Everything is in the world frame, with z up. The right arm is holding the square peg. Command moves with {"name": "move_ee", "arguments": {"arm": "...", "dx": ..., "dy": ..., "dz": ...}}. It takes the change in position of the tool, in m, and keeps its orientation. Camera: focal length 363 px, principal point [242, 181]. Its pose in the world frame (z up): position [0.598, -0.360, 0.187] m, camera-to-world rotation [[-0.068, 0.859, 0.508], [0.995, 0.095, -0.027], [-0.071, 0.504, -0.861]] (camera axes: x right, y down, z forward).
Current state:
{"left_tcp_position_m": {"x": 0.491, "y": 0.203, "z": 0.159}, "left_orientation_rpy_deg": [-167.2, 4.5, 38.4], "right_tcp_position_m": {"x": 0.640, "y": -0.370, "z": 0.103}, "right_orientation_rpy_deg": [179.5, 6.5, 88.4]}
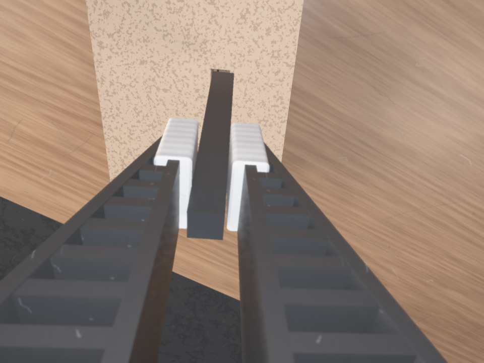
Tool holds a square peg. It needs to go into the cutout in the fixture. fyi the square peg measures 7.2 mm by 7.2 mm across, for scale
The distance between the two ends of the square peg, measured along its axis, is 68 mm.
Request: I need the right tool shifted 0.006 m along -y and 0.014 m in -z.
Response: {"name": "move_ee", "arguments": {"arm": "right", "dx": 0.000, "dy": -0.006, "dz": -0.014}}
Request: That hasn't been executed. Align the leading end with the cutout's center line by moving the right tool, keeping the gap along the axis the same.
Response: {"name": "move_ee", "arguments": {"arm": "right", "dx": 0.005, "dy": -0.004, "dz": 0.000}}
